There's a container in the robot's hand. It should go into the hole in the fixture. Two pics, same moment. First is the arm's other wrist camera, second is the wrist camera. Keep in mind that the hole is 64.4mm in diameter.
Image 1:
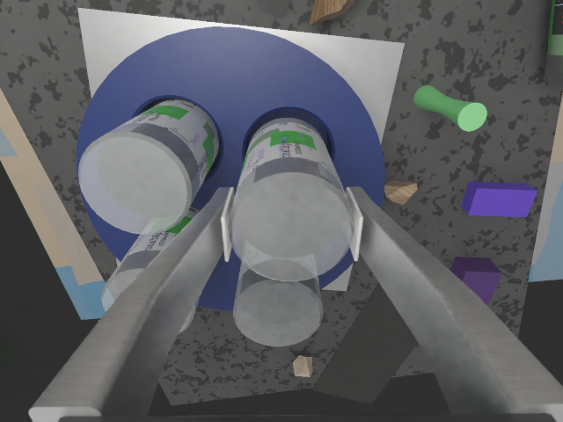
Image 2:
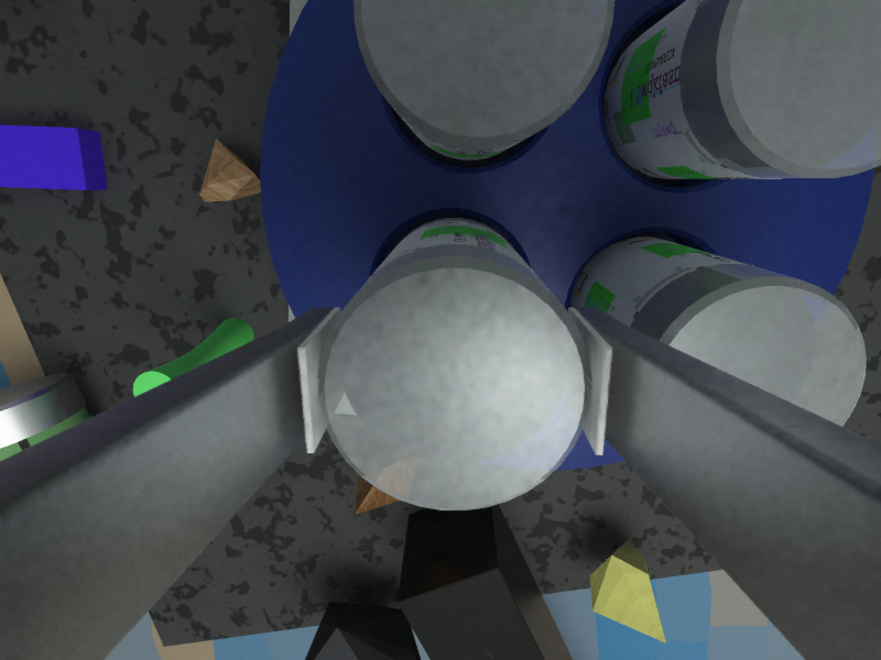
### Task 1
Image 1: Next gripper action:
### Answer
It's lined up and straight, so guide it straight in.
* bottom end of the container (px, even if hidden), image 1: (286, 156)
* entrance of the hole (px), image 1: (288, 154)
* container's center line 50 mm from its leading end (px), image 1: (288, 182)
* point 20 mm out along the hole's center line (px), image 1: (289, 163)
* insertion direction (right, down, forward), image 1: [-0.01, -0.46, 0.89]
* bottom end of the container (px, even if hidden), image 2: (453, 288)
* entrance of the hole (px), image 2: (450, 292)
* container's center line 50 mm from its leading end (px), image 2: (453, 321)
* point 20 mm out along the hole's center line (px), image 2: (450, 304)
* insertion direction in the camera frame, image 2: [0.02, -0.28, 0.96]
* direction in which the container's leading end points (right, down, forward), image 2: [0.02, -0.28, 0.96]
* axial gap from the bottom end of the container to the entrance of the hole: 0 mm
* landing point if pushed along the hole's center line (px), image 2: (453, 288)
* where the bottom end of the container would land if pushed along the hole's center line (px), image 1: (286, 156)

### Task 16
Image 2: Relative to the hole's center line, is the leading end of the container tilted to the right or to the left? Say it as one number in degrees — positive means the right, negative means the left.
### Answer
0

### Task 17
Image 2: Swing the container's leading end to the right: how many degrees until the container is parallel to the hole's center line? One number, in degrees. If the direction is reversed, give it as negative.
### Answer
0
